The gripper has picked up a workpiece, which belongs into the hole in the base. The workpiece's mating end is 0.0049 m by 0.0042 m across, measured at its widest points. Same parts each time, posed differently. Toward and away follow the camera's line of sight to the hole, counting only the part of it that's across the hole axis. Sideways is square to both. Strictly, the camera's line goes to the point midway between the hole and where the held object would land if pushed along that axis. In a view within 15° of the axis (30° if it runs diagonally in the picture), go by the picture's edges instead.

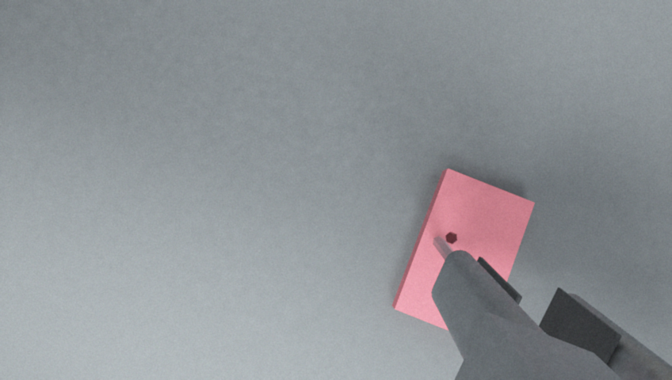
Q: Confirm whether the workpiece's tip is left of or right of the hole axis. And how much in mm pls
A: left, 6.1 mm
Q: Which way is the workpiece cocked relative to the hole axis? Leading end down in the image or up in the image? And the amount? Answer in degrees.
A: up, 14 deg
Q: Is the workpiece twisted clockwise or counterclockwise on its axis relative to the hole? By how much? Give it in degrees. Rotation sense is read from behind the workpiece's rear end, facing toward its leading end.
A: clockwise, 13 deg
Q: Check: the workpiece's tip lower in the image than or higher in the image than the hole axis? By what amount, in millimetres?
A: lower, 1.5 mm
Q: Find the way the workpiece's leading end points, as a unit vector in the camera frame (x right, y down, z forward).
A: [0.00, -0.16, 0.99]

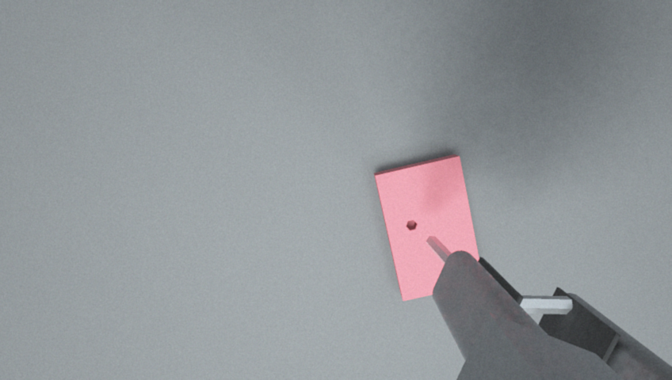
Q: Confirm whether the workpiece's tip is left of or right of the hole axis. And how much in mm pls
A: right, 3.7 mm
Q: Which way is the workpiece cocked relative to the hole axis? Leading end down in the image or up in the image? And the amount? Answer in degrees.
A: down, 1 deg
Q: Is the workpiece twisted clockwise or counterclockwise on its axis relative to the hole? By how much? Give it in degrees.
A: clockwise, 16 deg
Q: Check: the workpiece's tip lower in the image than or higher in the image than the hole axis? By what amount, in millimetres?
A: higher, 0.4 mm
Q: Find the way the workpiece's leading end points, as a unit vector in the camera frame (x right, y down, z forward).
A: [-0.05, -0.16, 0.99]

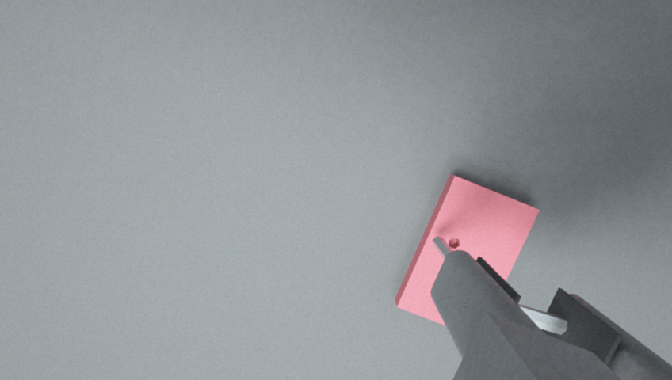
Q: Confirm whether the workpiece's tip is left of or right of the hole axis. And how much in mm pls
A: left, 9.0 mm
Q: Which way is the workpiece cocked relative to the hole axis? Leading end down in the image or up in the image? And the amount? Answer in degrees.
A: 0 deg
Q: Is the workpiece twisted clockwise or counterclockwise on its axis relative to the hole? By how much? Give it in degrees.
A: counterclockwise, 4 deg
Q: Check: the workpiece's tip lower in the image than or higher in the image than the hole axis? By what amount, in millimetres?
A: higher, 3.3 mm
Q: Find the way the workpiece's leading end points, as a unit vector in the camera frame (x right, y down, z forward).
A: [0.00, -0.16, 0.99]

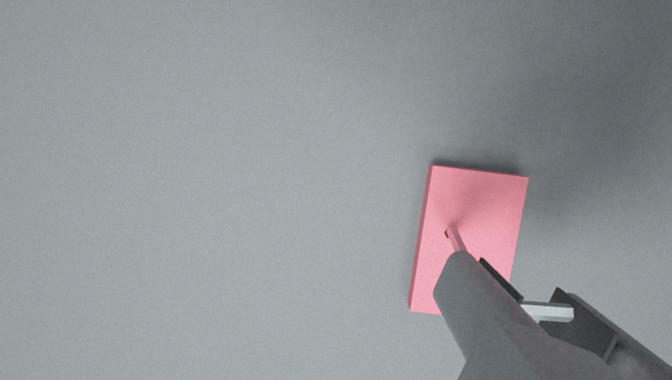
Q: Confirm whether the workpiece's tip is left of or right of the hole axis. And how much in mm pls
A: 0.0 mm
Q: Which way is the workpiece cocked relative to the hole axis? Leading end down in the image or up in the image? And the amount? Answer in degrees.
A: up, 5 deg
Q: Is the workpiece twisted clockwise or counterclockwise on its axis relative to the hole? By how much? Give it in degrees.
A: counterclockwise, 5 deg
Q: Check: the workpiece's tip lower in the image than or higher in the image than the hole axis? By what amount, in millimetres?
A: higher, 1.2 mm
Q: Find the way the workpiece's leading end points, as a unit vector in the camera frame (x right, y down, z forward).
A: [0.09, -0.24, 0.97]

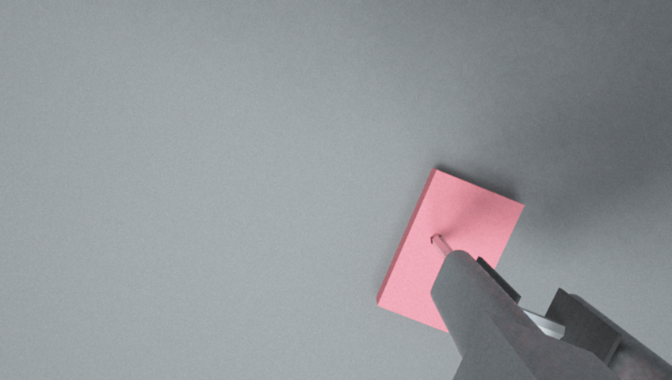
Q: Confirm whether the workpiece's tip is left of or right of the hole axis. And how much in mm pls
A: 0.0 mm
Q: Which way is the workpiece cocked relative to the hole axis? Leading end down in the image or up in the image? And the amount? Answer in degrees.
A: 0 deg
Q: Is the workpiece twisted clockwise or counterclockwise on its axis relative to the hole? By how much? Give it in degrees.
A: 0 deg
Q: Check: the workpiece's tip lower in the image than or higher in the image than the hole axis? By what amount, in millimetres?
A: 0.0 mm
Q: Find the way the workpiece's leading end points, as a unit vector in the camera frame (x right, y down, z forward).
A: [0.00, -0.16, 0.99]

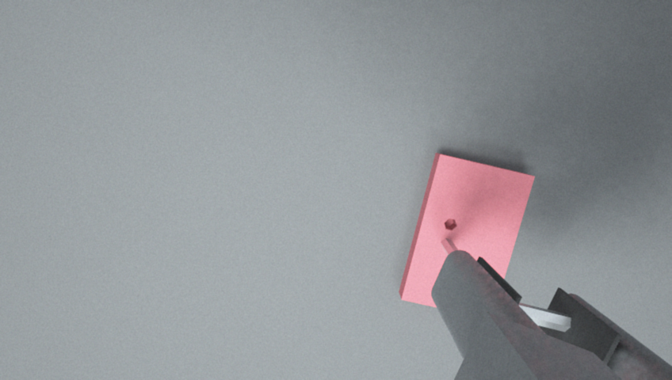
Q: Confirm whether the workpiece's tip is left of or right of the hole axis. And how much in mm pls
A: left, 1.5 mm
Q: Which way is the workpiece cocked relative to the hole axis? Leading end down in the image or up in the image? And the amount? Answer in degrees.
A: down, 1 deg
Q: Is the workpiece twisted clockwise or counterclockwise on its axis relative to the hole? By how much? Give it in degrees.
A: 0 deg
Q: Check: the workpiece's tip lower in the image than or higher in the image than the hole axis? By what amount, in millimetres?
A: lower, 7.8 mm
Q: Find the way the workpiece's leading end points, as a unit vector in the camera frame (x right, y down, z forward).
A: [0.06, -0.15, 0.99]

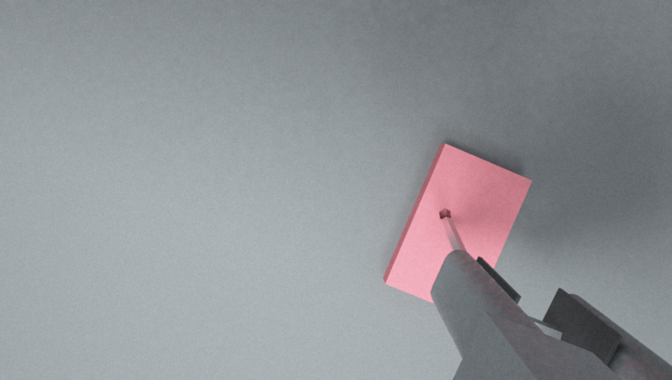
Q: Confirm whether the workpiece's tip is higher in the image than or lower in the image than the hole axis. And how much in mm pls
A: lower, 2.4 mm
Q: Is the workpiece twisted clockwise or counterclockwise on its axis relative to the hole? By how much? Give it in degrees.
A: counterclockwise, 1 deg
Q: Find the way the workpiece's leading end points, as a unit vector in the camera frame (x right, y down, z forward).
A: [0.06, -0.31, 0.95]

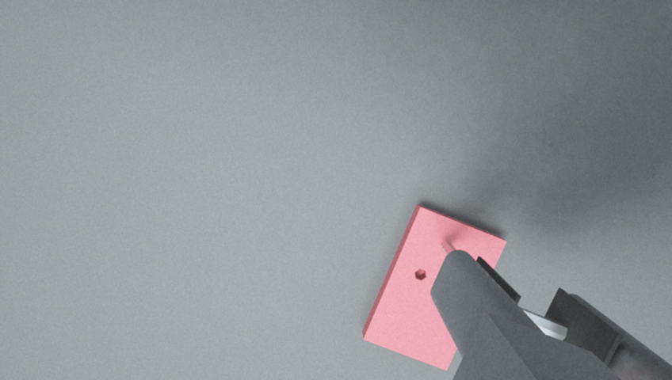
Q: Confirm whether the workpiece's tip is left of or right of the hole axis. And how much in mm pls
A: right, 9.1 mm
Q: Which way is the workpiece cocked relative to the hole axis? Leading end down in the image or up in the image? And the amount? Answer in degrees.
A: down, 1 deg
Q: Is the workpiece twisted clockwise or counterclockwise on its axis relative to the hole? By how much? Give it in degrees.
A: 0 deg
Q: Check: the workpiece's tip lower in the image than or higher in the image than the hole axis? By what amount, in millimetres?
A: higher, 13.5 mm
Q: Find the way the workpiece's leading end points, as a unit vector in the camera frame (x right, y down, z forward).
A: [0.06, -0.13, 0.99]
